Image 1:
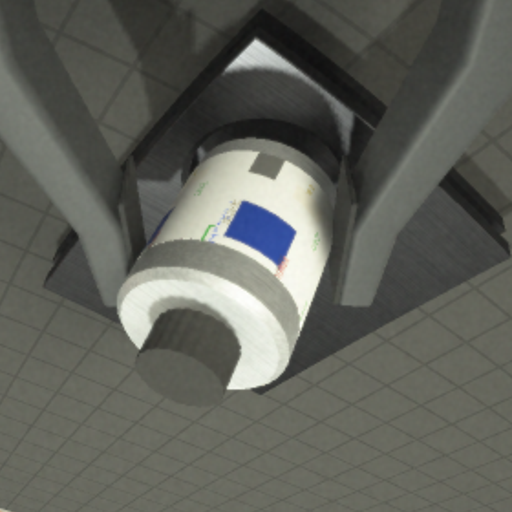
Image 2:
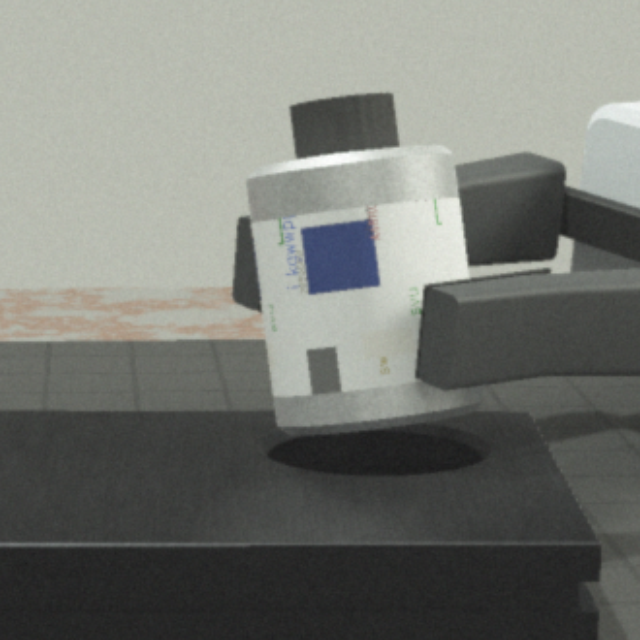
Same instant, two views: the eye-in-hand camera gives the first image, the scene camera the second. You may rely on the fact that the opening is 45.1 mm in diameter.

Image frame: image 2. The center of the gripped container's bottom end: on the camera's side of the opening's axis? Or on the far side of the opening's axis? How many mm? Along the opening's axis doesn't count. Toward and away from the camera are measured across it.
0.5 mm to the camera's side

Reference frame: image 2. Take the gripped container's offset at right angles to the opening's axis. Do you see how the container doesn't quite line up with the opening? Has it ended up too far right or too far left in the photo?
It's ended up too far right.

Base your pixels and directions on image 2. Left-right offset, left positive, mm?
-1.3 mm

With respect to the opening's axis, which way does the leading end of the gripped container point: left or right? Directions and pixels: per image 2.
Right

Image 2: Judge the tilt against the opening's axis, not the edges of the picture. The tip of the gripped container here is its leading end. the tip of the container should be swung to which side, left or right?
left

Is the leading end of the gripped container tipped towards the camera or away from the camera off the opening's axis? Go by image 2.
Towards

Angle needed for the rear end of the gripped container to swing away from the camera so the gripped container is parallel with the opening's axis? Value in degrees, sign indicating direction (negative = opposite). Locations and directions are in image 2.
-9.5
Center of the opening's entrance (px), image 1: (265, 187)
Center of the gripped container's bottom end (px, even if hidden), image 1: (268, 197)
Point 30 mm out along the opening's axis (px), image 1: (255, 257)
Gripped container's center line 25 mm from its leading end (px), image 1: (239, 253)
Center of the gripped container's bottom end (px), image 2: (381, 421)
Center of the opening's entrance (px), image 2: (375, 446)
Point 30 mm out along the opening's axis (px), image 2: (377, 305)
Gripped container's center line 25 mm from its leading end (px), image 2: (366, 302)
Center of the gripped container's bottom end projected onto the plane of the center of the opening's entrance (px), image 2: (381, 447)
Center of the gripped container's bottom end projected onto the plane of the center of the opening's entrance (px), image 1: (269, 185)

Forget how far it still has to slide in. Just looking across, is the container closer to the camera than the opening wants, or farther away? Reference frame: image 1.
closer

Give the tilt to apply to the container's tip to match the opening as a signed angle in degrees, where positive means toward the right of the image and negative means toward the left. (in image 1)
-12.5°
